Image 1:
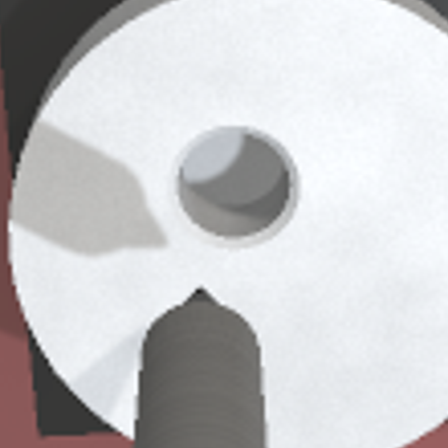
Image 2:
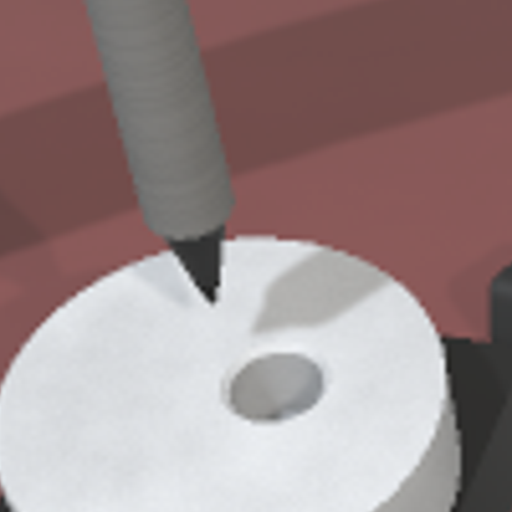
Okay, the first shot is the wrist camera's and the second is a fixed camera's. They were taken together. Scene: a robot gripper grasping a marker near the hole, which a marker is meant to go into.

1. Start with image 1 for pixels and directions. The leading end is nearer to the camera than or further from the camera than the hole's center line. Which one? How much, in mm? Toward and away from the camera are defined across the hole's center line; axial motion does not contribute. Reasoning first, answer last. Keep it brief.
Image 1: leading end at (200, 292), hole at (233, 188)
Image 2: leading end at (212, 301), hole at (274, 381)
Let g be the gap along the axis, d the offset away from image 1's camera, and s the offset to the right in image 1
s ≈ -6.2 mm
In image 1 it looks 17.9 mm out along the axis: 0.31 g + 0.95 d + 0.03 s = 17.9
In image 2 it looks 19.5 mm out along the axis: 0.7 g + 0.37 d - 0.6 s = 19.5
Solving: g = 15.1 mm, d = 14.1 mm
So: further, 14.1 mm
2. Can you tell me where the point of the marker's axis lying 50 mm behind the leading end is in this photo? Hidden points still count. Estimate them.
(200, 420)
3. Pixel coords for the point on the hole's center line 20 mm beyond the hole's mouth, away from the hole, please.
(235, 225)
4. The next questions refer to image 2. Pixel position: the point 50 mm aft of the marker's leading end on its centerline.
(167, 123)
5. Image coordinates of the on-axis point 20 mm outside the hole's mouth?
(258, 315)
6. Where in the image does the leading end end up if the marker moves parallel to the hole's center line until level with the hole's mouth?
(225, 350)
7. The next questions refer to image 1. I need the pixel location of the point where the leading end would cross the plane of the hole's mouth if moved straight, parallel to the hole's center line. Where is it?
(201, 262)
